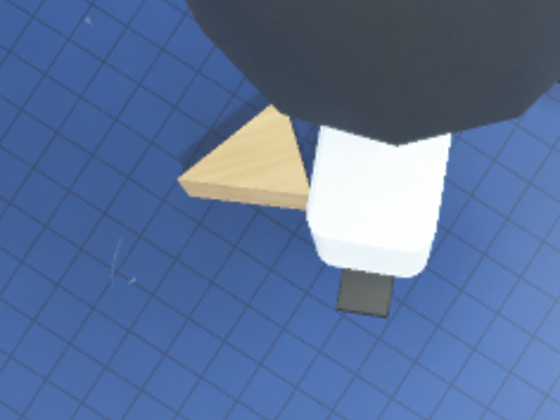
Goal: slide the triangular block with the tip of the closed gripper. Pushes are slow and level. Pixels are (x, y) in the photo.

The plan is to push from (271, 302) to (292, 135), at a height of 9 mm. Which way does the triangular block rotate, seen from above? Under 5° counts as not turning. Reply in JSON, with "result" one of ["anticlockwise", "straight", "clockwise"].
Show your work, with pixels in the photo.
In the photo, it goes mostly up.
The center of mass is at (261, 166).
The push's line passes right of the center of mass.
Pushing up, right of the center of mass, turns it counterclockwise.
Answer: {"result": "anticlockwise"}
